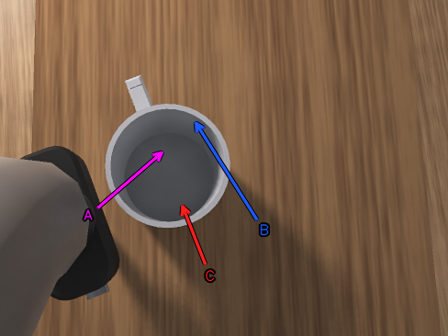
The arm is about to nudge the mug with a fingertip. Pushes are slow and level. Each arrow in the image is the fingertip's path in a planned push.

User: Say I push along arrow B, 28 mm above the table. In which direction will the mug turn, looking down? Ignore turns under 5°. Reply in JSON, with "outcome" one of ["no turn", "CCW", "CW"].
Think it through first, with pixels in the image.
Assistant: The push goes from (256, 219) to (196, 123).
In the image, it goes mostly up.
The center of mass is at (165, 165).
The push's line passes right of the center of mass.
Pushing up, right of the center of mass, turns it counterclockwise.
Answer: {"outcome": "CCW"}
